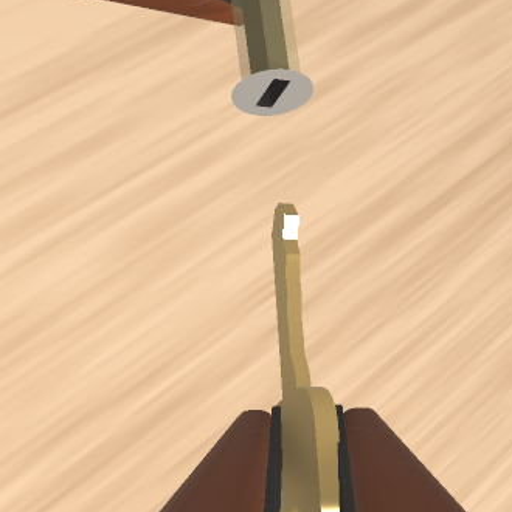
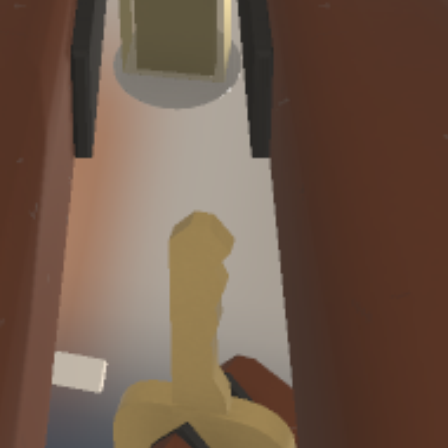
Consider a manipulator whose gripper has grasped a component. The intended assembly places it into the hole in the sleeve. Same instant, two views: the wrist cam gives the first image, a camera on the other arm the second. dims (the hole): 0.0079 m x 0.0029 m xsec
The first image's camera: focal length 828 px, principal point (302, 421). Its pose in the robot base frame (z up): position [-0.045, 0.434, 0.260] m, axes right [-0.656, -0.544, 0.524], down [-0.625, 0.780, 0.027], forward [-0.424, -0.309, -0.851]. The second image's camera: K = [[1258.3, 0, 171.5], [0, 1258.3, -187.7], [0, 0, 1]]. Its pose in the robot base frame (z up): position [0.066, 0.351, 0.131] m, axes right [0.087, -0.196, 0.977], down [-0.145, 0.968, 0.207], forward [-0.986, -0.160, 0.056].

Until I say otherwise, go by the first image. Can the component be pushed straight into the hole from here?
No. Tilt the component's tail end 3° right, pivoting on its tip. Twist it 7° clockwise, as seen from its tail end. Move the component 0.6 mm right and 3.3 mm away from the camera. Then guide it straight in.

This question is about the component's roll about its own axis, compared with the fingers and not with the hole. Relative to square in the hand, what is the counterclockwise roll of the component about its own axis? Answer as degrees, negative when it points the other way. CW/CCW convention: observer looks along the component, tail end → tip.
-19
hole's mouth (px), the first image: (272, 93)
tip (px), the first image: (283, 206)
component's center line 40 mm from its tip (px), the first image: (302, 468)
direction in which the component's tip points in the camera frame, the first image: [-0.07, -0.98, 0.19]
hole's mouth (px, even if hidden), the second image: (177, 62)
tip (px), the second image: (202, 219)
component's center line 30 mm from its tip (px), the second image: (203, 404)
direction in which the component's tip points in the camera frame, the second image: [-0.01, -0.89, -0.46]
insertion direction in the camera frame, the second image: [-0.02, -0.86, -0.52]
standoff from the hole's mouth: 20.5 mm
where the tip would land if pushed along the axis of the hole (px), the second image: (200, 79)
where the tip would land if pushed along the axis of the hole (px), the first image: (266, 82)
